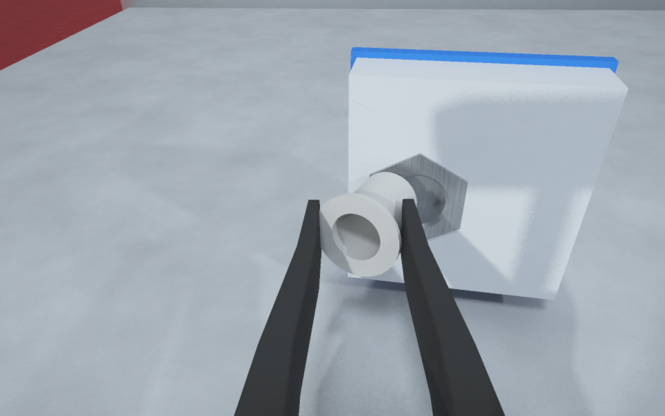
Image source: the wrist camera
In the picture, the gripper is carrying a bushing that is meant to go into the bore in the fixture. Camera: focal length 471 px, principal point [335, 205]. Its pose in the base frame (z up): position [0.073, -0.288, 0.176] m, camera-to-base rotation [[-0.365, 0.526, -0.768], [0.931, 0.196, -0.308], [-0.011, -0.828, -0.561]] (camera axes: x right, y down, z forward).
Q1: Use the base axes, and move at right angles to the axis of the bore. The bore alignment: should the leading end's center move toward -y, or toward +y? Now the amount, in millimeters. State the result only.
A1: 10.4 mm +y

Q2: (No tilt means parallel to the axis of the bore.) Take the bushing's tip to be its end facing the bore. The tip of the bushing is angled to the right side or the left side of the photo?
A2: It is angled to the right side.

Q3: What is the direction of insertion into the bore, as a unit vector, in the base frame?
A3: [-0.98, -0.20, 0.00]

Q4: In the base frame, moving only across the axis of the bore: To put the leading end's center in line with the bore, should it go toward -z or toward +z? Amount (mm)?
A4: 3.6 mm -z

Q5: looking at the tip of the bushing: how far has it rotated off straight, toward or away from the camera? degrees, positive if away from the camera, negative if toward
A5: +6°

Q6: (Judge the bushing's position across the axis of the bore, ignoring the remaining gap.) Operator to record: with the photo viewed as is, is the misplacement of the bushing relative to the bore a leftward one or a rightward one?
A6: Leftward

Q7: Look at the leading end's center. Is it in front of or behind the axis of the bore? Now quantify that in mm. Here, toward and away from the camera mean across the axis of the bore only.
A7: 3.4 mm in front

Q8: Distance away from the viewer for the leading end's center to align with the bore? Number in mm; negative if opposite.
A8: 3.4

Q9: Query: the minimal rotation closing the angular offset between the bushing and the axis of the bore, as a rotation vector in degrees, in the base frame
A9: [-1, 6, 16]

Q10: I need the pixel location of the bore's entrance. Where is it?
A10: [415, 202]

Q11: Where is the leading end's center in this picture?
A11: [388, 199]

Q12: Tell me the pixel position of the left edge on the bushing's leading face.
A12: [361, 192]

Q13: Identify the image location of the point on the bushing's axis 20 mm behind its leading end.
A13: [369, 221]

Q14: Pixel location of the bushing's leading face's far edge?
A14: [385, 224]

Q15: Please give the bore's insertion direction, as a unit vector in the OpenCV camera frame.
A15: [0.17, -0.55, 0.81]

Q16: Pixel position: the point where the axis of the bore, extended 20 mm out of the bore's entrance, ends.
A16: [413, 232]

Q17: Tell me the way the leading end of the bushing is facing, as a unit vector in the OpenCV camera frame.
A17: [0.44, -0.41, 0.80]

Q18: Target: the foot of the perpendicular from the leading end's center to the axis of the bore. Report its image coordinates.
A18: [415, 209]

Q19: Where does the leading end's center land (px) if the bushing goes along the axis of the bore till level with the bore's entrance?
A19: [389, 192]
